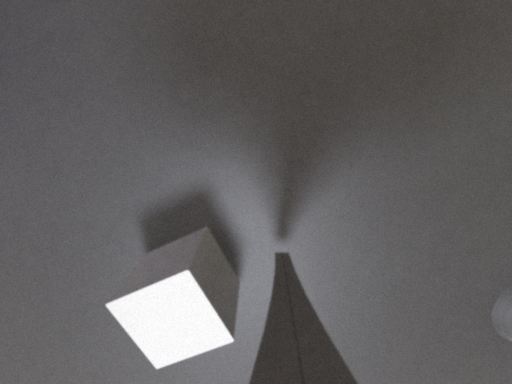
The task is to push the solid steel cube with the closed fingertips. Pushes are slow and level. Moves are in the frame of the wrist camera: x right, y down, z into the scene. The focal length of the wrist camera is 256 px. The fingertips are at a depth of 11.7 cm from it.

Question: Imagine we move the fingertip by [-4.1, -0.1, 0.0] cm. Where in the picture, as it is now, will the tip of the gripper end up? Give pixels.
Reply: [191, 264]

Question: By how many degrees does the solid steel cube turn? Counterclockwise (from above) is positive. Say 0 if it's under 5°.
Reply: 18

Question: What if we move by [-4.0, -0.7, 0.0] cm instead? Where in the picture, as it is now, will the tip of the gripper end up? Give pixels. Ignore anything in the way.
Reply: [192, 250]

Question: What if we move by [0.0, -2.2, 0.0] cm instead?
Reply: [281, 218]

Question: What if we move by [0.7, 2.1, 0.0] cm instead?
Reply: [297, 312]
